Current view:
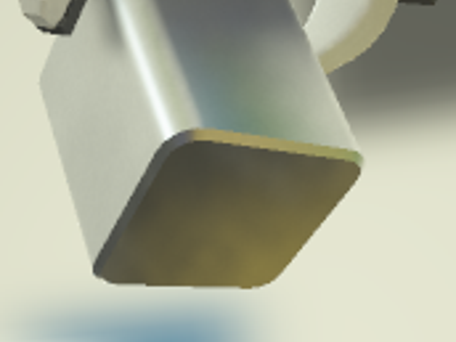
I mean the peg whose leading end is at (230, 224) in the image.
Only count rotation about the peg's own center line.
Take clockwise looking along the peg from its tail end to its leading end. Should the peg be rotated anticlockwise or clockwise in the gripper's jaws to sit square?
Anticlockwise
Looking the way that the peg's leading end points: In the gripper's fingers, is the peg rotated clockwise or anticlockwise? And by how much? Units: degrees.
Clockwise, 29.0°
